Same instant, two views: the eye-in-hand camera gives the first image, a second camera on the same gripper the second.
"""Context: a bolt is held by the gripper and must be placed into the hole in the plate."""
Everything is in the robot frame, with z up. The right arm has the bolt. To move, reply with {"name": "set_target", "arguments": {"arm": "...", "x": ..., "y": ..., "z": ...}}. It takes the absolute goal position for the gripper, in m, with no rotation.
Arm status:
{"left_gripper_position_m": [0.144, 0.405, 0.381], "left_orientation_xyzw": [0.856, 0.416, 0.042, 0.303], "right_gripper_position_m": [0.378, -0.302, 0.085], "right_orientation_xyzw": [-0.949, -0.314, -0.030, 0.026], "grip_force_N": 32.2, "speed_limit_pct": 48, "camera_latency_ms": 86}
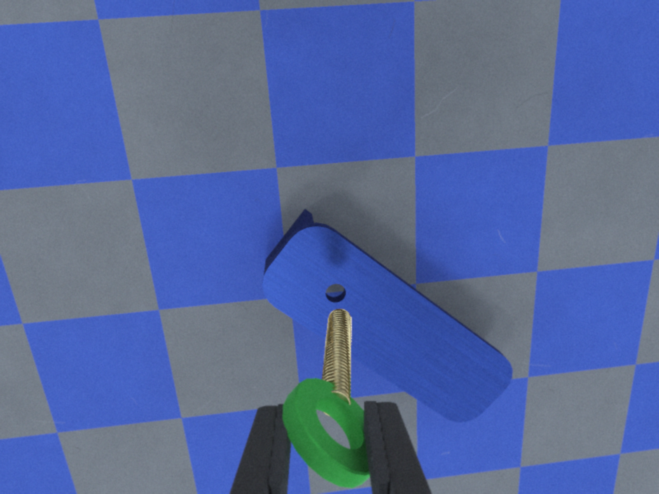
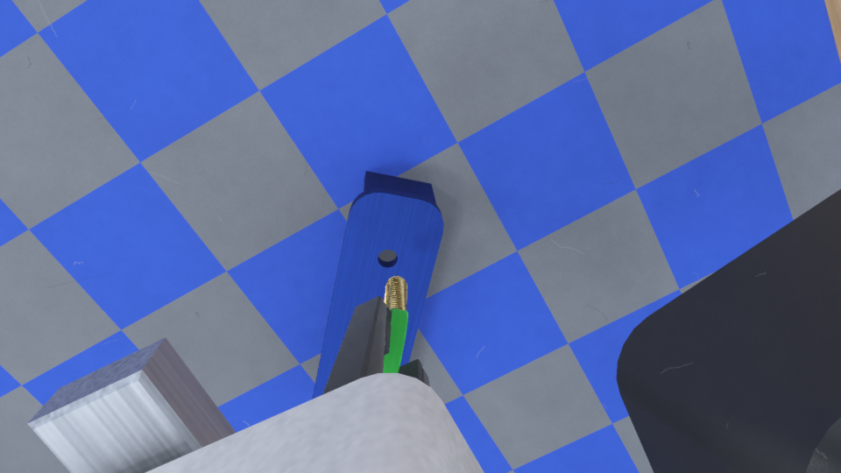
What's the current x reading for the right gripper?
0.378

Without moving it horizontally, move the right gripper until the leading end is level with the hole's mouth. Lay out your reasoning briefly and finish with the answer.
Now at [0.378, -0.302, 0.085]
Move by [0.000, 0.000, -0.023]
x: 0.378 + 0.000 = 0.378
y: -0.302 + 0.000 = -0.302
z: 0.085 - 0.023 = 0.062
Answer: {"name": "set_target", "arguments": {"arm": "right", "x": 0.378, "y": -0.302, "z": 0.062}}
